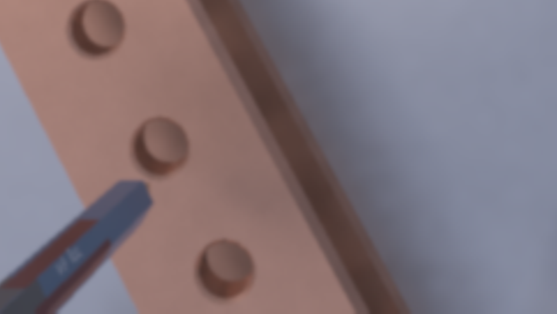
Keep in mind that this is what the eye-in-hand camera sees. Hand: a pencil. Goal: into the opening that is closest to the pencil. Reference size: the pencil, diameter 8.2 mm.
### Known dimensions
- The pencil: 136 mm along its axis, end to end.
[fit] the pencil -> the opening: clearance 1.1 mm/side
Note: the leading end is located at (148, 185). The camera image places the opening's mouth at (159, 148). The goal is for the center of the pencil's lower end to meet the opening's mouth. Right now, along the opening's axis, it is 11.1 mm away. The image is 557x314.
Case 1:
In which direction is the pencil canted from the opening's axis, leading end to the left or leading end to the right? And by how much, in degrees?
Right, 1.3 degrees

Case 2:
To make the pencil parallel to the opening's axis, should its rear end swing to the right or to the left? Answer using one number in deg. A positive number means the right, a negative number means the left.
1.3

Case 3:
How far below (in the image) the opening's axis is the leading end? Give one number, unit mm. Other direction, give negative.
3

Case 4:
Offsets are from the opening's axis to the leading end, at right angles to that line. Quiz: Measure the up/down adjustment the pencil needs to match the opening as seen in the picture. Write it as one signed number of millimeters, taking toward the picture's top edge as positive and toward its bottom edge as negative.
+3 mm

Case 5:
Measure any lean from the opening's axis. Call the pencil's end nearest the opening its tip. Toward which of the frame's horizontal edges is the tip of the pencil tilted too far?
Toward the bottom edge

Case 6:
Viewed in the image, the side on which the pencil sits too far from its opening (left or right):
Right

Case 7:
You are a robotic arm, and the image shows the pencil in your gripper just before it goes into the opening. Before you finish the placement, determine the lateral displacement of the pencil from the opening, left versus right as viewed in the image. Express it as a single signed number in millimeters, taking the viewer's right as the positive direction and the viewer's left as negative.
+1 mm
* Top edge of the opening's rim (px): (160, 120)
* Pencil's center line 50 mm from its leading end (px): (33, 294)
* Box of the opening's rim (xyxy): [133, 121, 185, 176]
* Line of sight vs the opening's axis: 24.0 degrees
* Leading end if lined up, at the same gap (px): (142, 170)
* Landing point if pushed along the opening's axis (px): (164, 162)
